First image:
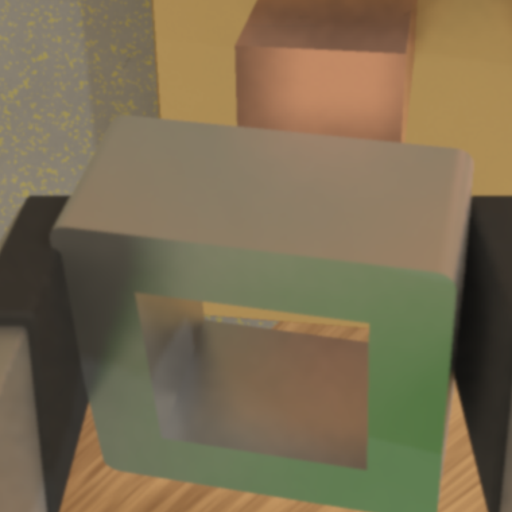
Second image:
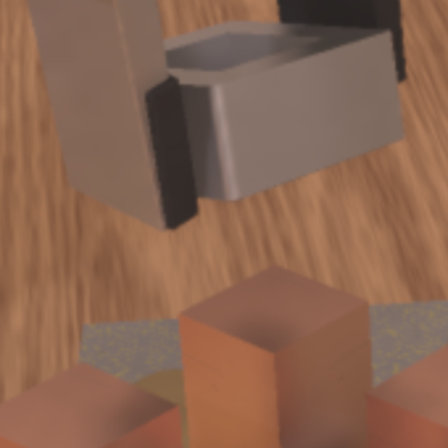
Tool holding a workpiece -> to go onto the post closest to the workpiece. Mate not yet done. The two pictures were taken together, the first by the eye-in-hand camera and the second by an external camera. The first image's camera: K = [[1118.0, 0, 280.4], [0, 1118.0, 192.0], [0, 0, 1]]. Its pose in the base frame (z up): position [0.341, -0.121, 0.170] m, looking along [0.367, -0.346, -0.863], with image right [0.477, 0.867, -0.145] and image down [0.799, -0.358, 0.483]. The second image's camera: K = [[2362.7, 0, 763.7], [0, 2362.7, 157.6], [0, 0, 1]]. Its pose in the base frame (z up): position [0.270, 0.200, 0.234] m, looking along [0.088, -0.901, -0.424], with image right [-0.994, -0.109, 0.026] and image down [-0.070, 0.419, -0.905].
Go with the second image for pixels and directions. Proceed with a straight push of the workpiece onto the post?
No. Tilt the workpiece's back end 5° right and 12° toward the camera, pivoting on its leading end. Shift the workpiece 4 mm right and 4 mm toward the camera. Then push it straight on.
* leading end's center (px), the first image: (293, 263)
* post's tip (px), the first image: (318, 127)
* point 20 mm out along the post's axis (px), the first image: (300, 193)
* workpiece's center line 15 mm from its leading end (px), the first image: (266, 352)
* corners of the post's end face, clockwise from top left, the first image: (234, 45), (405, 54), (398, 205), (238, 194)
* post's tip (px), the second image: (274, 307)
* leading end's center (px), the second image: (241, 160)
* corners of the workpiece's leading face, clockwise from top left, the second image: (68, 183), (247, 122), (410, 137), (233, 203)
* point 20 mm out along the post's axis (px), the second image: (267, 209)
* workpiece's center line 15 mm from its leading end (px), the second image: (228, 79)
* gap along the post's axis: 28 mm
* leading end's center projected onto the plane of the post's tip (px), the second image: (251, 298)
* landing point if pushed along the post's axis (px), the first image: (318, 161)
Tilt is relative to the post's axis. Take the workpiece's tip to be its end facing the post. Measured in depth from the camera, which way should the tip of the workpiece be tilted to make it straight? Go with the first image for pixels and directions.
Away from the camera
